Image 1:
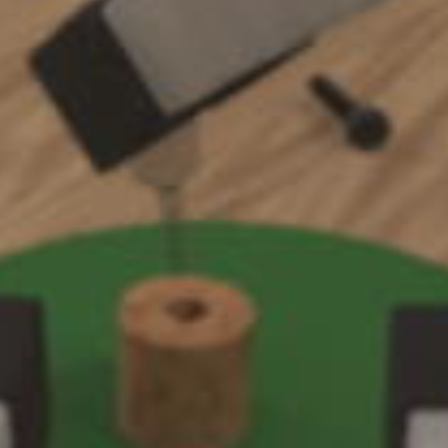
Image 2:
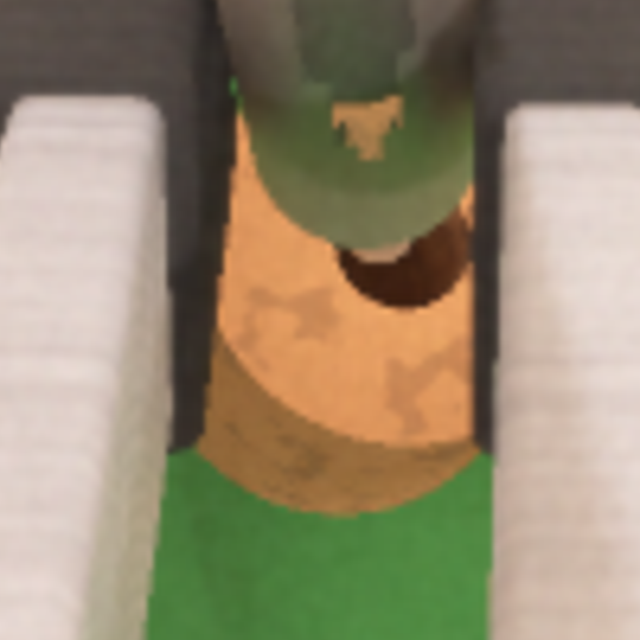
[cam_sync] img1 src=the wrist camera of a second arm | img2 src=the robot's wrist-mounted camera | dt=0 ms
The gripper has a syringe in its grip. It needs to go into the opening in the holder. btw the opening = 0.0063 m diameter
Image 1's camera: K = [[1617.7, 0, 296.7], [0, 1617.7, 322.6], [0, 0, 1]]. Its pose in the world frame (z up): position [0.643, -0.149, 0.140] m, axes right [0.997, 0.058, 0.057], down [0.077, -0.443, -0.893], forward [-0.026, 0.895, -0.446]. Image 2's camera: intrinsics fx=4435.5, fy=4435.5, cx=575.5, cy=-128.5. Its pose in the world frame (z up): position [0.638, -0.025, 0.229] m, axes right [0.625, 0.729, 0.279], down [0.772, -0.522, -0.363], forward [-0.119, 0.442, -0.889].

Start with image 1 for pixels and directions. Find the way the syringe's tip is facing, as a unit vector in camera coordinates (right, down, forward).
[0.08, 0.76, 0.65]
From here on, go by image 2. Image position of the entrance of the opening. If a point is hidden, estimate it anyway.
(402,241)
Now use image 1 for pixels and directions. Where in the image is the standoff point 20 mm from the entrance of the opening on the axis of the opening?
(189,179)
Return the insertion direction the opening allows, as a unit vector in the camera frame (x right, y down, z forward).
[-0.06, 0.85, 0.53]
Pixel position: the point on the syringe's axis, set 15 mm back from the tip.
(167,173)
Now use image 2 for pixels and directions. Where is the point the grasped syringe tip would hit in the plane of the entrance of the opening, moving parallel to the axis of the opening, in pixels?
(345,276)
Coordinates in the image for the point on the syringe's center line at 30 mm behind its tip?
(355,41)
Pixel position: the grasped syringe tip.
(379,231)
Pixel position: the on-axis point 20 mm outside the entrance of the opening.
(489,128)
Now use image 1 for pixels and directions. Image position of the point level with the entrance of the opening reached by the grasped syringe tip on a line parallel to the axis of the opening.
(180,322)
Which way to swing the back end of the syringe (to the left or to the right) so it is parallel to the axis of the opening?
Right
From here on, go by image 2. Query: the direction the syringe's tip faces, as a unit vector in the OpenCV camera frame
[-0.01, 0.31, 0.95]
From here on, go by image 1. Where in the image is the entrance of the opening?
(185,310)
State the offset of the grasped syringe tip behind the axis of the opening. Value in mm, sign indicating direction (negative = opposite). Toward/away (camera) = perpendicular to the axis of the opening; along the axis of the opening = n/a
-3.0
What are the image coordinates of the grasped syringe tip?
(182,266)
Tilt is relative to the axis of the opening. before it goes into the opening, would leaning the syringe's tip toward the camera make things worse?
no
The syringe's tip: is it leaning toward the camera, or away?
away
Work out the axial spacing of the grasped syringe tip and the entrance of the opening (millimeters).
8.7 mm
